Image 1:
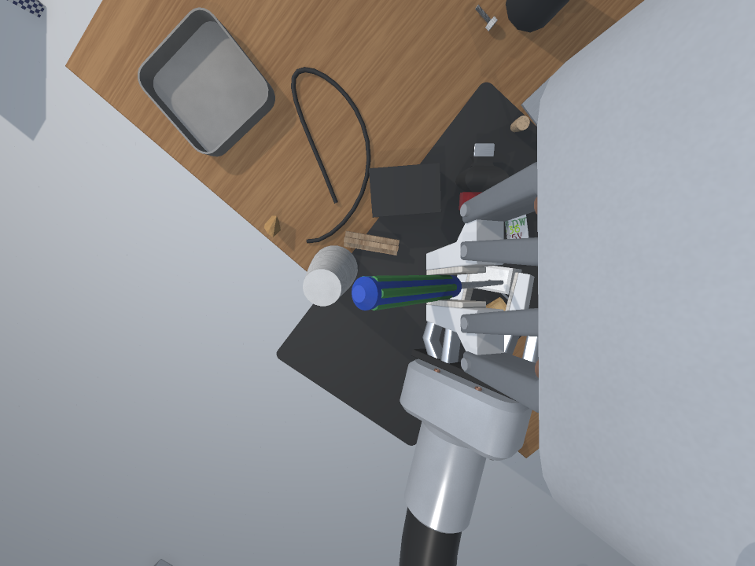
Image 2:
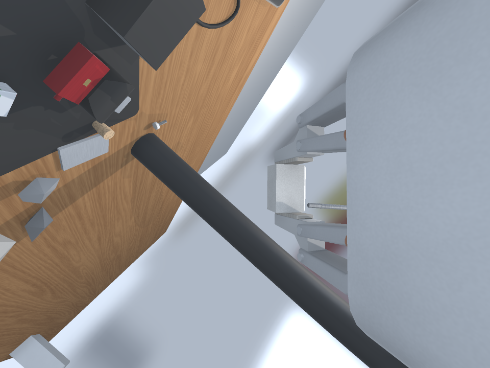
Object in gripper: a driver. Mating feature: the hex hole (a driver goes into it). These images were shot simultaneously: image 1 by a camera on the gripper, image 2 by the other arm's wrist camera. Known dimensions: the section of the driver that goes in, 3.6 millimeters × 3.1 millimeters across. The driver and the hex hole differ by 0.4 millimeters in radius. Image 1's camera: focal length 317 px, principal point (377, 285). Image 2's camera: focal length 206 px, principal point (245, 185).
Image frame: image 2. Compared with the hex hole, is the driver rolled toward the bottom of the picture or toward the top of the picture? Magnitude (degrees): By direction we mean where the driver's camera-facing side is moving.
Hard to tell from this view: somewhere between 28.0° up and 21.0° down. I'd look again from closer, or from another side.

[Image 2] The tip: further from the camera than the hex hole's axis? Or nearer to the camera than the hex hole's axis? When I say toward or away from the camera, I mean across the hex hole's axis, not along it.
further

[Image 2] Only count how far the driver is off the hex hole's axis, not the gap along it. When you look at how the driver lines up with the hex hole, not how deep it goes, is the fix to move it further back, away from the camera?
No

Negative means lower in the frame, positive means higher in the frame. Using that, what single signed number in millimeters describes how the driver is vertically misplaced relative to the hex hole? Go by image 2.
-10 mm

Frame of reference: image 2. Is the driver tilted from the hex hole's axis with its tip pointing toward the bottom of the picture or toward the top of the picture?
up

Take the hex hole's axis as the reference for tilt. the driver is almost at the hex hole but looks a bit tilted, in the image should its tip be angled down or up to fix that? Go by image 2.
its tip should be angled down.
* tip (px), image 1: (501, 282)
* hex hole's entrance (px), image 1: (489, 282)
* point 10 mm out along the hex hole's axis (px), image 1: (484, 282)
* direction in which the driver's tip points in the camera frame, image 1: [0.61, -0.03, 0.79]
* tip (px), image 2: (308, 205)
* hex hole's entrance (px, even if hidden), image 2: (302, 190)
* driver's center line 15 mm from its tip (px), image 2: (326, 206)
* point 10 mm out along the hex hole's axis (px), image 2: (314, 190)
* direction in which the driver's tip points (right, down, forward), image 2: [-0.98, -0.07, -0.18]
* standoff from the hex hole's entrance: 6 mm
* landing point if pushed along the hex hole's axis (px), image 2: (301, 205)
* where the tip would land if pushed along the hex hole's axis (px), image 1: (504, 282)

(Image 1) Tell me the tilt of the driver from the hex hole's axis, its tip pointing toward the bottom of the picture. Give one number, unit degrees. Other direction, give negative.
-1.9

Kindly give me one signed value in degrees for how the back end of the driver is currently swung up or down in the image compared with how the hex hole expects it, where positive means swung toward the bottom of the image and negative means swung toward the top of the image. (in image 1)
+1.9°
